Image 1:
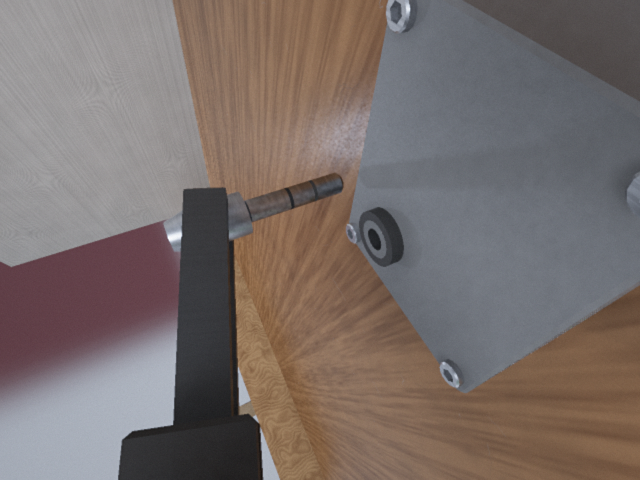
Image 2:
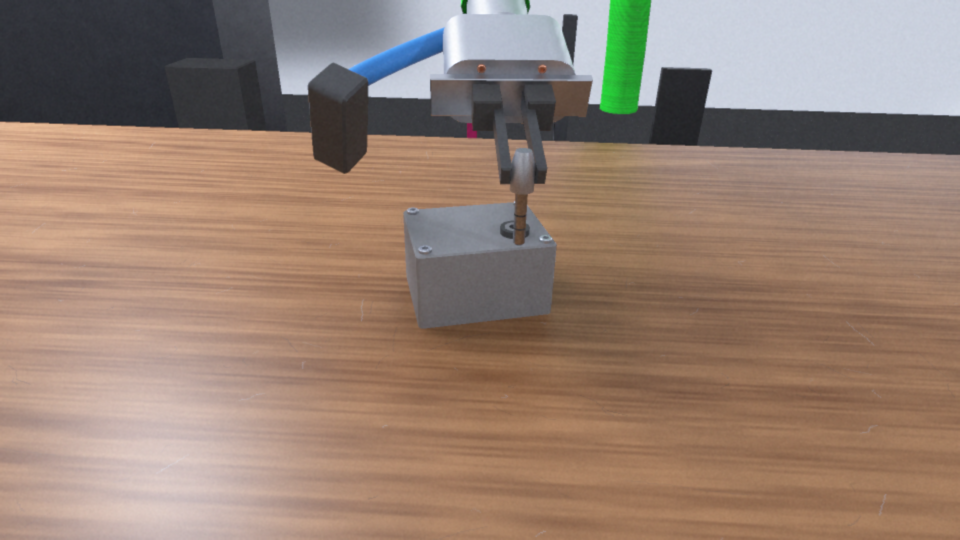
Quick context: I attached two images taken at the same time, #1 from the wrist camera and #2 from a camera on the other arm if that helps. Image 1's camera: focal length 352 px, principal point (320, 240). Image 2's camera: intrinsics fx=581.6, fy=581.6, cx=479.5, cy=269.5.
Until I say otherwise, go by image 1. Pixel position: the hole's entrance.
(374, 239)
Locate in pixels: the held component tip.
(340, 182)
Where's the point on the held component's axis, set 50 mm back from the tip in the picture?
(170, 236)
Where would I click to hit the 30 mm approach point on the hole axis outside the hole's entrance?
(275, 278)
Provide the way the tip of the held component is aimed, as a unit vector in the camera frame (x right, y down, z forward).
[0.89, -0.33, 0.31]
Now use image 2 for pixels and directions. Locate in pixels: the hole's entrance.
(514, 226)
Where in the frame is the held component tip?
(518, 243)
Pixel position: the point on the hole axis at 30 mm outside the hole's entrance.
(517, 175)
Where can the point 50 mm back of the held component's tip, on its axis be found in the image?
(524, 151)
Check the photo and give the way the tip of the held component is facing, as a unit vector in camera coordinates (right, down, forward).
[-0.02, 0.87, 0.49]
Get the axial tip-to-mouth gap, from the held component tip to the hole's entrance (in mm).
0 mm
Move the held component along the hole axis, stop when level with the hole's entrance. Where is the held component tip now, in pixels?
(518, 243)
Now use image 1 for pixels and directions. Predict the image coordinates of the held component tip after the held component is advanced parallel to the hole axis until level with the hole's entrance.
(340, 181)
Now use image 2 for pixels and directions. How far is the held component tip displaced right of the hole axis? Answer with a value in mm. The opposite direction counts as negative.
2
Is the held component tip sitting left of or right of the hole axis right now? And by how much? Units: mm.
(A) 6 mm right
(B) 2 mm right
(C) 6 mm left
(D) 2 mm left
B
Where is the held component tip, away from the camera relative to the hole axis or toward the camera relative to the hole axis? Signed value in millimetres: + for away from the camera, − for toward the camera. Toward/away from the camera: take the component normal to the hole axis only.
-21
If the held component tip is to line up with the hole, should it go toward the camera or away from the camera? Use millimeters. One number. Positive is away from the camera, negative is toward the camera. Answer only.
21
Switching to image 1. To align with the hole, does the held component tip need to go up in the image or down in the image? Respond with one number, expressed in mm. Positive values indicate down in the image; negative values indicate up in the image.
19
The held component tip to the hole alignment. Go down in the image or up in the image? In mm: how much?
down, 19 mm
